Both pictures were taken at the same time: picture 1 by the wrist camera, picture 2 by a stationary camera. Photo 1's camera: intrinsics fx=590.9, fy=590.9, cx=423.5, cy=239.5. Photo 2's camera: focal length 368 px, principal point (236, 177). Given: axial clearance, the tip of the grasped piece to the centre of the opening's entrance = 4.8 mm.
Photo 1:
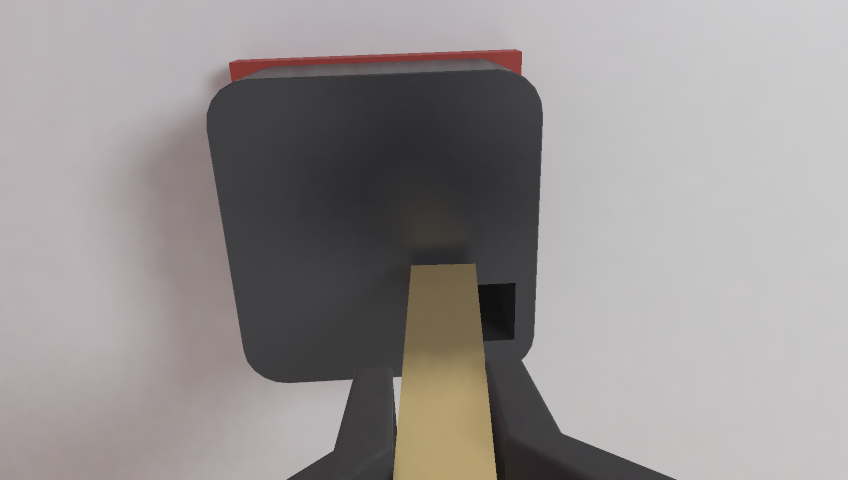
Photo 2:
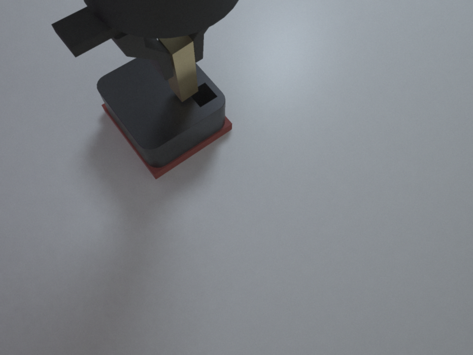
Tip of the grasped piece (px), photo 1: (444, 291)
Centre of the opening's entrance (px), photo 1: (483, 313)
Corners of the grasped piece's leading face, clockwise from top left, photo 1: (411, 265), (475, 263), (475, 316), (414, 317)
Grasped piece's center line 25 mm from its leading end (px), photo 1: (444, 360)
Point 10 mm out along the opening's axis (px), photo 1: (489, 333)
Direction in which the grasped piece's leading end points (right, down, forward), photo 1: [0.03, -0.48, 0.88]
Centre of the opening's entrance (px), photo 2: (202, 94)
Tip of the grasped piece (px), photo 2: (184, 89)
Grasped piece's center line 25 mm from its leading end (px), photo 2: (181, 71)
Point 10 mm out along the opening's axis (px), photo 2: (202, 86)
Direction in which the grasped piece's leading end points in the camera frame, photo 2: [-0.05, 0.24, 0.97]
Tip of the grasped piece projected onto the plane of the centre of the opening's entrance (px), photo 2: (184, 93)
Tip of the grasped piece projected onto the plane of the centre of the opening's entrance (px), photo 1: (442, 282)
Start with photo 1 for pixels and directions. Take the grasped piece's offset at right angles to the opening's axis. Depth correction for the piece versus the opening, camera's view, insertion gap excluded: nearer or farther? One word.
farther
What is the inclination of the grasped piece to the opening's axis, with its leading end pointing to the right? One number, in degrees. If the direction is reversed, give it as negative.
+5.8
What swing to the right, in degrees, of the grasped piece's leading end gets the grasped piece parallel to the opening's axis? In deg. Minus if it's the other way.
-5.8
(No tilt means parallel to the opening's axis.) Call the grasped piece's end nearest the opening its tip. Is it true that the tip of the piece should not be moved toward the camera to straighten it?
Yes
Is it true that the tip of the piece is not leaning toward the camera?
No
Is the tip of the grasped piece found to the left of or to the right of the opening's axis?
Left
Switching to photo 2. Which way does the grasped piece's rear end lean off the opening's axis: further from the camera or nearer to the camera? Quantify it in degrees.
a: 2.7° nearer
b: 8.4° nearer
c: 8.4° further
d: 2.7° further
b
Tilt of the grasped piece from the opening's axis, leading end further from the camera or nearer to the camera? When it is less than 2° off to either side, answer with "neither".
Further
